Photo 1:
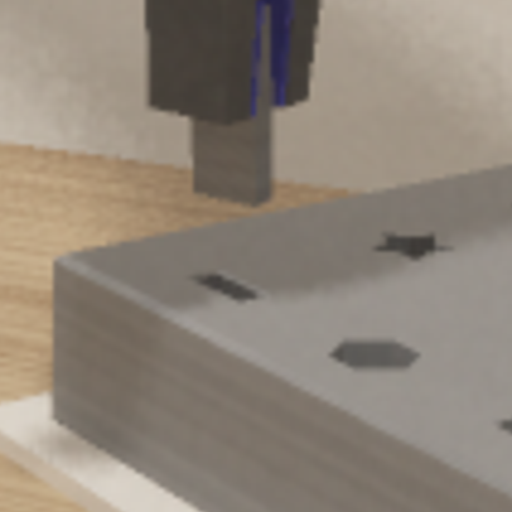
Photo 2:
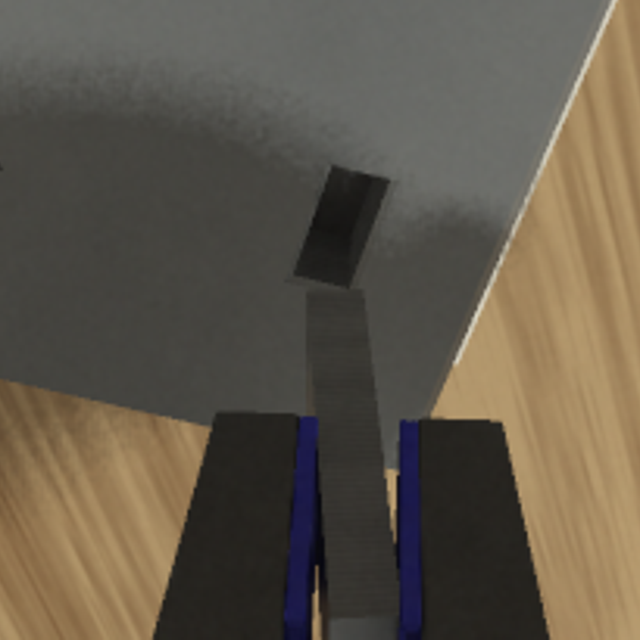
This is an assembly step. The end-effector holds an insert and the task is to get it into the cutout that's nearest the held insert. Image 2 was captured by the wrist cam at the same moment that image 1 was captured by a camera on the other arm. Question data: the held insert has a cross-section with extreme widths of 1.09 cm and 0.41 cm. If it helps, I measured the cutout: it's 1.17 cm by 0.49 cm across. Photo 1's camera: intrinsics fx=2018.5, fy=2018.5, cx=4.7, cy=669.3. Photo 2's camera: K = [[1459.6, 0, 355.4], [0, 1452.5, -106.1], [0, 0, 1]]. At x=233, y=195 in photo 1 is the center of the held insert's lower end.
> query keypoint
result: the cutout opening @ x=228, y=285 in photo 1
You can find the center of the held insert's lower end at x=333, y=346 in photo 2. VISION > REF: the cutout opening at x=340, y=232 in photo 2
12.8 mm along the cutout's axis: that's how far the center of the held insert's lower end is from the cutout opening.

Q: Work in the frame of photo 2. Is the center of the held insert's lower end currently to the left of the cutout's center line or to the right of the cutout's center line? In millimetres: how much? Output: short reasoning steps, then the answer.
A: Leading end at x=333, y=346, cutout at x=340, y=232
Gap along the axis ≈ 12.8 mm
Pushed straight in, it lands at x=338, y=234
Its miss has a component of 1.9 px to the left
Scale that way ≈ 12.34 px/mm
Offset = 1.9 / 12.34 = 0.2 mm
Answer: 0.2 mm left
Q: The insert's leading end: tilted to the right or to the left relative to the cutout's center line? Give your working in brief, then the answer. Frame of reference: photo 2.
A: Leading end at x=333, y=346
20 mm back along its center line: x=355, y=586
If it were straight, that would be at x=323, y=580
The difference has a component of 32.3 px to the right
At about 16.41 px/mm, that's 32.3 / 16.41 = 2.0 mm
Its tail end leans asin(2.0 / 20) = 6° that way, so its leading end points to the left
Answer: Left
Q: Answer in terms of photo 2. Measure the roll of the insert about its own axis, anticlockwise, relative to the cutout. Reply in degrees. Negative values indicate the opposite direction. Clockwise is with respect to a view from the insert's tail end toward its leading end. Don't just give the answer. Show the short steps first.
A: Across its leading end, its midline runs from x=305, y=347 to x=361, y=345
Matched to the cutout, that would run from x=306, y=342 to x=360, y=350
So it's rolled about 15° anticlockwise
Answer: +15
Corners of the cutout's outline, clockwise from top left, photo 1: x=190, y=276, x=218, y=270, x=267, y=294, x=239, y=300
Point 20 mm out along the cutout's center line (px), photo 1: x=236, y=144
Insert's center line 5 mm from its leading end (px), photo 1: x=232, y=160
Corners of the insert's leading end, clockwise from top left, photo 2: x=306, y=291, x=363, y=289, x=359, y=398, x=305, y=401
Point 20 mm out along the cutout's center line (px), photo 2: x=332, y=418
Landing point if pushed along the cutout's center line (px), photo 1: x=228, y=284
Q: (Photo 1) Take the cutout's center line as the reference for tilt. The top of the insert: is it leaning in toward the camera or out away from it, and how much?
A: In toward the camera, 3 degrees
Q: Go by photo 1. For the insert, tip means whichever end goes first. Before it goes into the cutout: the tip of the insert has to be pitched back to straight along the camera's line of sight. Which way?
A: Toward the lens
